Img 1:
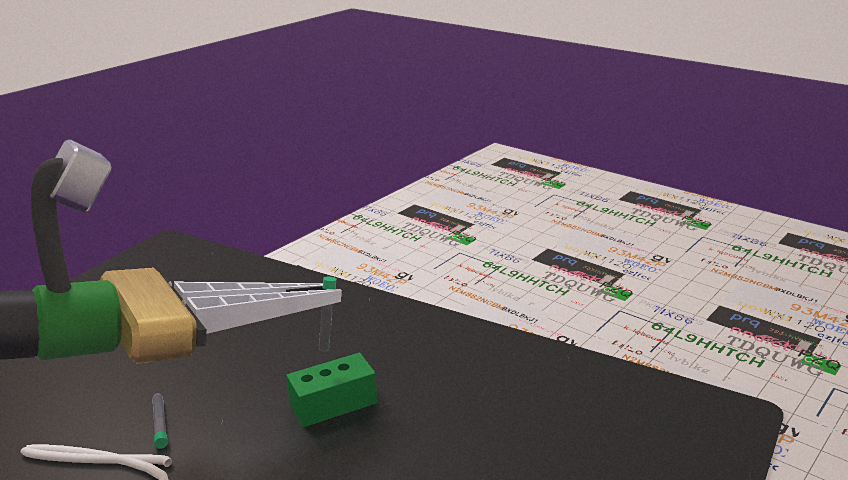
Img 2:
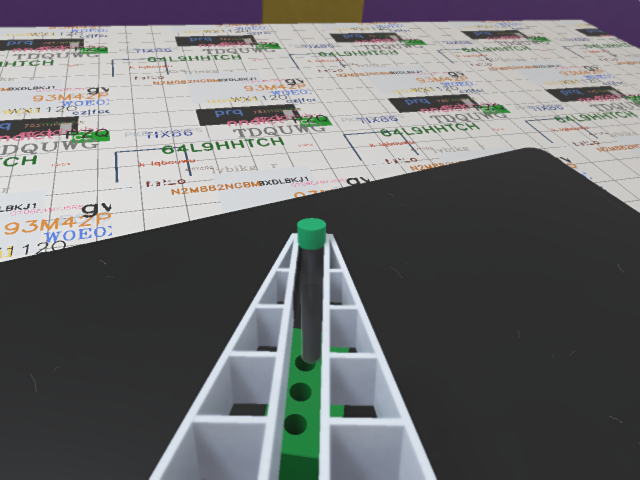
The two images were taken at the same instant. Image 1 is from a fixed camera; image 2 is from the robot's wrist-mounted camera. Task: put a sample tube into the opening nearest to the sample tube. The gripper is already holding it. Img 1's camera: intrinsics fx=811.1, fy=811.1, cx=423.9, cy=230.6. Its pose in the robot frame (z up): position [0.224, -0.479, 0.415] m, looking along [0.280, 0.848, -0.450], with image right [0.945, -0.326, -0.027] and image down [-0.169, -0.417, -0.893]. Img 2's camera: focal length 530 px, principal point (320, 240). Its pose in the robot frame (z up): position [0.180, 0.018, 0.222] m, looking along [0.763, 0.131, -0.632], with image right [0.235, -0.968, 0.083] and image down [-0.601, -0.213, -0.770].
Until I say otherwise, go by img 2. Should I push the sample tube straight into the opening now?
Not yet. Tilt the sample tube's top 5 degrees right and 12 degrees closer to the camera, pivoting on its leading end. Shift the sample tube 3 mm left and 1 mm farther from the camera. Then slide it straight in.
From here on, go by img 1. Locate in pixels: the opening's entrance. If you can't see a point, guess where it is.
(325, 372)
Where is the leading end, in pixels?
(323, 349)
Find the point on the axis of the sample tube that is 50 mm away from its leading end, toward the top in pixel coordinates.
(329, 288)
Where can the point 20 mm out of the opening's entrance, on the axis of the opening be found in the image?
(323, 351)
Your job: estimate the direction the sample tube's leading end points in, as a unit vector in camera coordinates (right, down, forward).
[-0.12, 0.95, 0.28]
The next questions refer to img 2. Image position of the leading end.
(311, 357)
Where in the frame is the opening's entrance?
(300, 391)
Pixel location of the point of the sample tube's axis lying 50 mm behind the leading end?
(311, 244)
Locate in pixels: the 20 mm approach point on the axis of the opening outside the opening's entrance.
(303, 362)
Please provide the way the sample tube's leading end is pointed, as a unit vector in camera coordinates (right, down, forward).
[0.00, 0.89, 0.45]
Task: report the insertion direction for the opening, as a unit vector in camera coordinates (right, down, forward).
[-0.08, 0.77, 0.63]
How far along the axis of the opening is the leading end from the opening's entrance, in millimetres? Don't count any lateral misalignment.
24 mm
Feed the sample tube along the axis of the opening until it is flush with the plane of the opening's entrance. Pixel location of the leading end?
(307, 393)
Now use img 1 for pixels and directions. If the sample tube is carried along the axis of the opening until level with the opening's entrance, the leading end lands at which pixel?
(326, 374)
